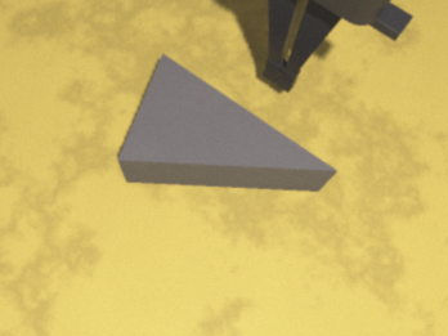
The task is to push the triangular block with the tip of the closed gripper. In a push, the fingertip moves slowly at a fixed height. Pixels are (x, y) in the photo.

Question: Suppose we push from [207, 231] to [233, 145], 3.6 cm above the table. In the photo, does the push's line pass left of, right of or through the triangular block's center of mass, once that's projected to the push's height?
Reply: Right of it

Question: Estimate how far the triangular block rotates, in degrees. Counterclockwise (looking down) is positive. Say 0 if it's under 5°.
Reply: 20
